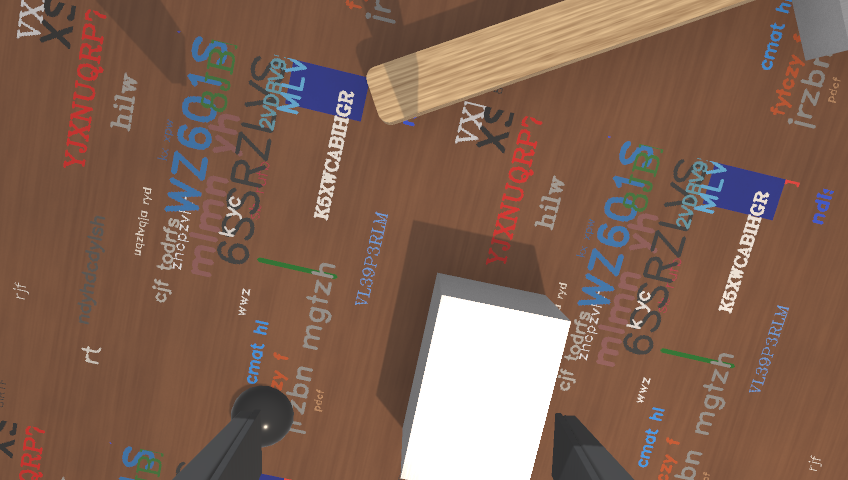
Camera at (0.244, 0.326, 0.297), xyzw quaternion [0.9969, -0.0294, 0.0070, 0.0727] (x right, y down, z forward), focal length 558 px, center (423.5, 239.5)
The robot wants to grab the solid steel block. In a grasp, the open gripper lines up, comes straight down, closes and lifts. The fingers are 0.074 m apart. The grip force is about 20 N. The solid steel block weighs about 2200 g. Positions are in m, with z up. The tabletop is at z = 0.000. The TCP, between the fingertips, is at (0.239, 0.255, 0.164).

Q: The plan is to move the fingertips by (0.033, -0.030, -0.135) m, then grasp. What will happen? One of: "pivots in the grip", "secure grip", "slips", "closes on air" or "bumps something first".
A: pivots in the grip
